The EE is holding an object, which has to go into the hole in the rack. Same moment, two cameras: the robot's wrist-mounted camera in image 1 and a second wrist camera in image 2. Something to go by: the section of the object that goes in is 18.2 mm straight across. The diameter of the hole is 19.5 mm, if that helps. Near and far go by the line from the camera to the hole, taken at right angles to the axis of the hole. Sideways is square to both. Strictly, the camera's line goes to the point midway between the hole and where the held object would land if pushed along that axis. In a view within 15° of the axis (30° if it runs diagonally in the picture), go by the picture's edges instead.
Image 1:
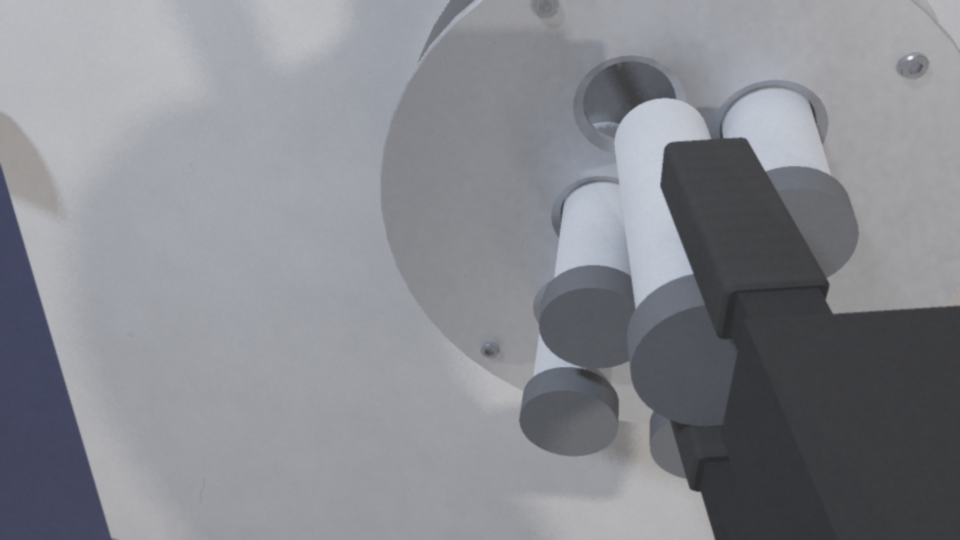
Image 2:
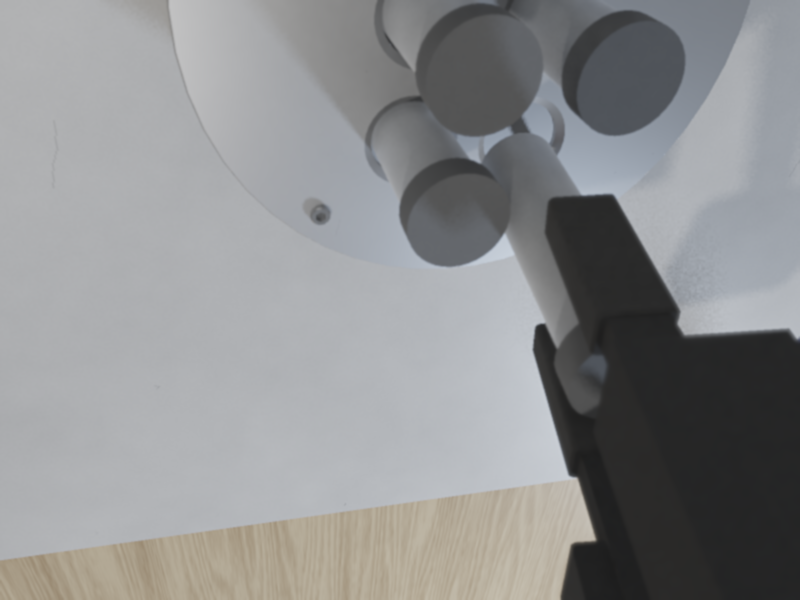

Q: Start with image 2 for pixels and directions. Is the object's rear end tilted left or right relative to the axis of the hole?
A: Left
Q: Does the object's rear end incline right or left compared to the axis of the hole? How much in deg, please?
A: 6° left
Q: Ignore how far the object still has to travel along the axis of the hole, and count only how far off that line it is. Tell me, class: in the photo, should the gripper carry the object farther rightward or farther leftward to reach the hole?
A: It should carry it farther rightward.
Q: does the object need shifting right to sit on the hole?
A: yes
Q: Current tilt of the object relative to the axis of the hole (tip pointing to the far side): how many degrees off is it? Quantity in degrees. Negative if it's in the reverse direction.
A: 0
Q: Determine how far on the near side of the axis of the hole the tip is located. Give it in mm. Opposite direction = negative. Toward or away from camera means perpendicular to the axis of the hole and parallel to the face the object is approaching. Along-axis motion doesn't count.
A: 4.2
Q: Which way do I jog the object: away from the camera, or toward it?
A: away
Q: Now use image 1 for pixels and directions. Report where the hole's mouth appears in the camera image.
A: (629,107)
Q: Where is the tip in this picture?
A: (660,139)
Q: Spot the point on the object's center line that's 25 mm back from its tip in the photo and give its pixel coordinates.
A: (675,203)
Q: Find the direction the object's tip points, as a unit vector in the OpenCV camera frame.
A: [0.07, -0.58, 0.81]
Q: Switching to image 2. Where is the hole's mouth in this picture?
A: (522,141)
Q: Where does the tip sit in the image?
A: (515,165)
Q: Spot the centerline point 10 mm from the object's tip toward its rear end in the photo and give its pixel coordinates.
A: (528,187)
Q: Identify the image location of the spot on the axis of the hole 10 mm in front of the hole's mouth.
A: (537,158)
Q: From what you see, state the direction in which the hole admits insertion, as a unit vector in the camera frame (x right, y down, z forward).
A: [-0.24, -0.60, 0.76]
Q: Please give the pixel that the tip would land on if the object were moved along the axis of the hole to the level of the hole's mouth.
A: (498,143)
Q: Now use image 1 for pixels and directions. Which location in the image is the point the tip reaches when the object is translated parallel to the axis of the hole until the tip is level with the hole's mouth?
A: (659,110)
